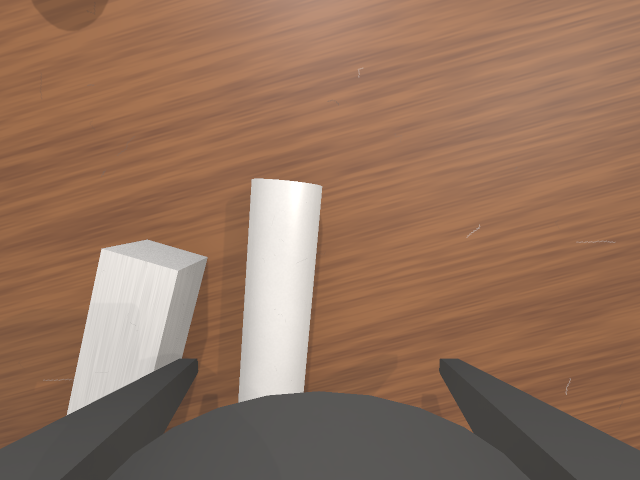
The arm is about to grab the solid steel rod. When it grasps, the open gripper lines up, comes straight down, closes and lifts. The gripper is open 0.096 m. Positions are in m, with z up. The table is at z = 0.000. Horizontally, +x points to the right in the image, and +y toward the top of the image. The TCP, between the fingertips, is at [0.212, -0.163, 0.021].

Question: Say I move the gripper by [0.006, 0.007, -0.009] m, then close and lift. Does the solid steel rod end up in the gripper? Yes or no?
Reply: Yes

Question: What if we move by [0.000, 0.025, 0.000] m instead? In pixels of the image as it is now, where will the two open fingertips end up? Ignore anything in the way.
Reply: [194, 305] and [442, 305]

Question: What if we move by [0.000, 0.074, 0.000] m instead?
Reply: [187, 174] and [449, 175]
